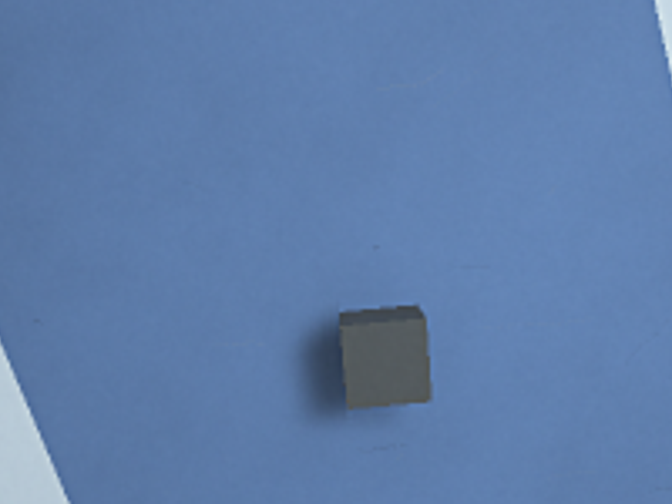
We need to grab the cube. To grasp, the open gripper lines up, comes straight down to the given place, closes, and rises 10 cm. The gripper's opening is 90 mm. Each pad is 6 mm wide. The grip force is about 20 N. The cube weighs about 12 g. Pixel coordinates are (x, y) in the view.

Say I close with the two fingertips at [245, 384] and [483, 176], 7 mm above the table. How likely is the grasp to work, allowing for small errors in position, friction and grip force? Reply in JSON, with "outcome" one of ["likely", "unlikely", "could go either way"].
{"outcome": "unlikely"}
